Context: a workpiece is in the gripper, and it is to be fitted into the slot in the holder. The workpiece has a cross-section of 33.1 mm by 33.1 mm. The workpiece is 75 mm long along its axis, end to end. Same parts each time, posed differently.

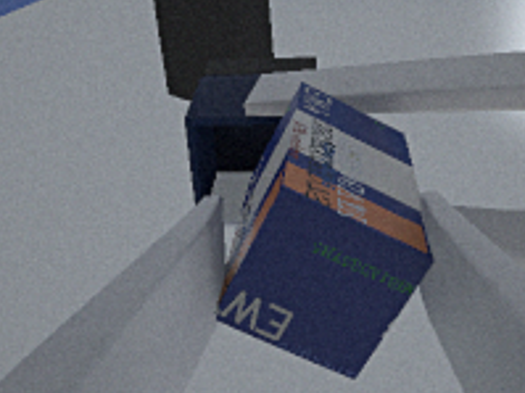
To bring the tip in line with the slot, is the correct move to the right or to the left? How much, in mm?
left, 21.6 mm

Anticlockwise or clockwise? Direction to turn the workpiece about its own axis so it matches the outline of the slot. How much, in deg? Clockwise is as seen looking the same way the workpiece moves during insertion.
anticlockwise, 29°

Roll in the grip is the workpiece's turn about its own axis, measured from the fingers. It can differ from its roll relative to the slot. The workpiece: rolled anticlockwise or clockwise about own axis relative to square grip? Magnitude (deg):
clockwise, 29°

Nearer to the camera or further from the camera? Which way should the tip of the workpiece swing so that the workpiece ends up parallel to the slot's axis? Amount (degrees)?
nearer, 7°

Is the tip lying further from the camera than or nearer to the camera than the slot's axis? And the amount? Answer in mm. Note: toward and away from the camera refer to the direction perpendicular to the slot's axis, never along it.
nearer, 14.8 mm

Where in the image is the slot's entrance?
x=252, y=174

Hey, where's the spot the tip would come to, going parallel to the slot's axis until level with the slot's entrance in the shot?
x=326, y=139

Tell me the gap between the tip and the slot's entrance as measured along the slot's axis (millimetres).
10.8 mm

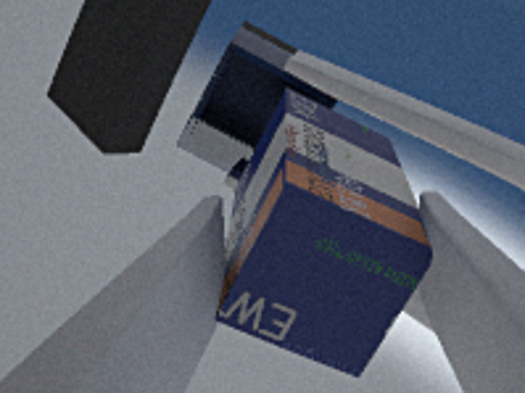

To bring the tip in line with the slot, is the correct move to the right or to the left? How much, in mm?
left, 18.8 mm

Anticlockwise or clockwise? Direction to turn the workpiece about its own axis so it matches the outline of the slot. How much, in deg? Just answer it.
clockwise, 2°

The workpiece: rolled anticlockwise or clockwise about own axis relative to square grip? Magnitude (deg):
clockwise, 29°

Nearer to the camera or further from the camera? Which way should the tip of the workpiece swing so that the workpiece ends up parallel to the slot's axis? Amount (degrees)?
0°

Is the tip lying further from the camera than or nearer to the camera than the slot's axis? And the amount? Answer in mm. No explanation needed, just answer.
further, 2.0 mm

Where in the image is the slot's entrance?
x=255, y=123

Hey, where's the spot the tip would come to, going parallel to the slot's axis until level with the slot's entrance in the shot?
x=312, y=137

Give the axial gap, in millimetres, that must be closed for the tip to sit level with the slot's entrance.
Hard to tell from this far: roughly 21 to 46 mm. A closer look would help.

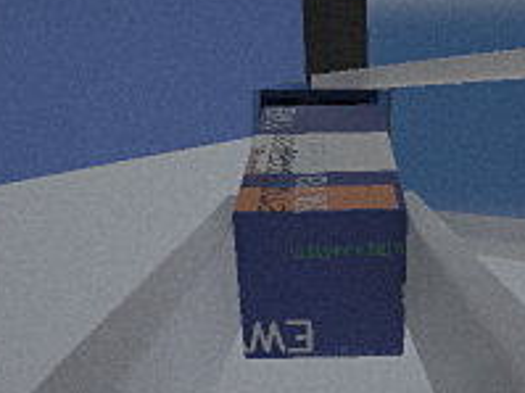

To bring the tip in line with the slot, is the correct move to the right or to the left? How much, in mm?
left, 4.5 mm

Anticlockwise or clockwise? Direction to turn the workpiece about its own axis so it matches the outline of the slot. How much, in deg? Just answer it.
0°

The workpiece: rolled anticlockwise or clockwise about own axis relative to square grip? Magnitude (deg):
0°

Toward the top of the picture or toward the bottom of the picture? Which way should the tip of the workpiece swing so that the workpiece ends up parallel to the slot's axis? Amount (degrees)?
down, 11°

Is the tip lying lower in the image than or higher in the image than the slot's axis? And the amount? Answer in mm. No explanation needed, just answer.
lower, 0.4 mm

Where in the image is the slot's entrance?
x=314, y=154

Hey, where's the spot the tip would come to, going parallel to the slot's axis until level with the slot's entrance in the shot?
x=328, y=155

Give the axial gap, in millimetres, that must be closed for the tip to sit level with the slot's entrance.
Hard to tell when looking along the axis: roughly 6 to 30 mm. A side view would settle it.

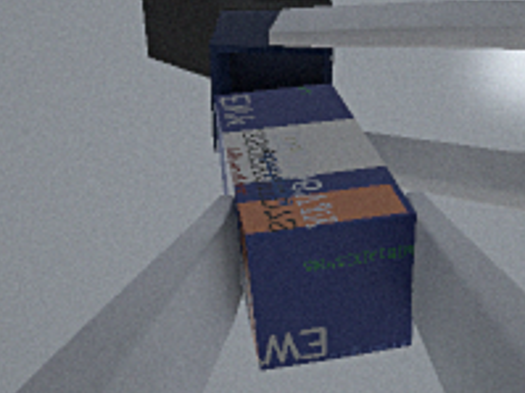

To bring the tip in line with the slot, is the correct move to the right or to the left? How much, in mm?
left, 3.2 mm

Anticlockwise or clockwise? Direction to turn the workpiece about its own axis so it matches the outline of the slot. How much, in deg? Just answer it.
clockwise, 3°

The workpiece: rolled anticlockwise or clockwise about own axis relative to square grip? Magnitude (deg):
0°

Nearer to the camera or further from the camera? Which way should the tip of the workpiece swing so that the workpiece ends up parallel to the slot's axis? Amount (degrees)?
nearer, 6°

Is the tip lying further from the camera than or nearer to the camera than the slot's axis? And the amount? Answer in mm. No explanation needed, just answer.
nearer, 2.0 mm

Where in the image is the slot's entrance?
x=271, y=102

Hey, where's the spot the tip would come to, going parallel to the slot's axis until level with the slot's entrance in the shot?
x=281, y=98

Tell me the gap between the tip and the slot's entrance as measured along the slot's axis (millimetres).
30.0 mm

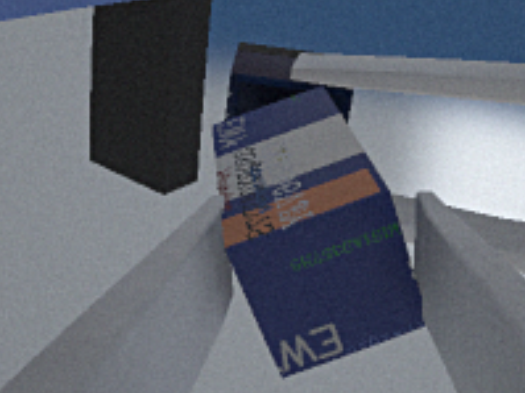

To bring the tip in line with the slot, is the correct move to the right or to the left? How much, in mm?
left, 0.4 mm

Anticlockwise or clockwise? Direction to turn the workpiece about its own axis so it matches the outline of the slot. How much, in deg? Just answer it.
clockwise, 26°

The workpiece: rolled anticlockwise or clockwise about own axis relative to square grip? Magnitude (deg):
anticlockwise, 16°

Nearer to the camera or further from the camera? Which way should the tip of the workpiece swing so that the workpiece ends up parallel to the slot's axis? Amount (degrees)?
further, 1°

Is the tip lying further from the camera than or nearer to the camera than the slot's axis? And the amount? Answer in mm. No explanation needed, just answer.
nearer, 2.6 mm

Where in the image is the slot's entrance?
x=283, y=139

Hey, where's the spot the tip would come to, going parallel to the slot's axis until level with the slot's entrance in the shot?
x=285, y=132

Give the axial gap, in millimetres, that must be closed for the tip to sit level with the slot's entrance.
Hard to tell from this far: roughly 19 to 44 mm. A closer look would help.
